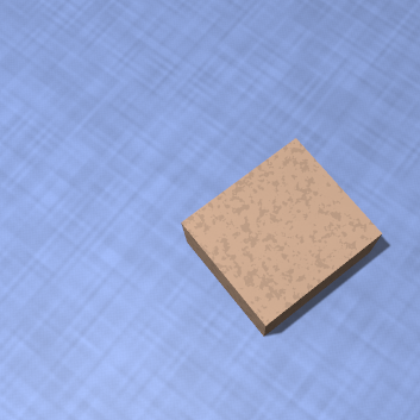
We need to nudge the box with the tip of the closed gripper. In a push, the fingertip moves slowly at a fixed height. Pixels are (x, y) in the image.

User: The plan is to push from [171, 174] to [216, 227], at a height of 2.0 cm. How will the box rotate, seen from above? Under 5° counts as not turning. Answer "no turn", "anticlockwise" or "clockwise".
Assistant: anticlockwise
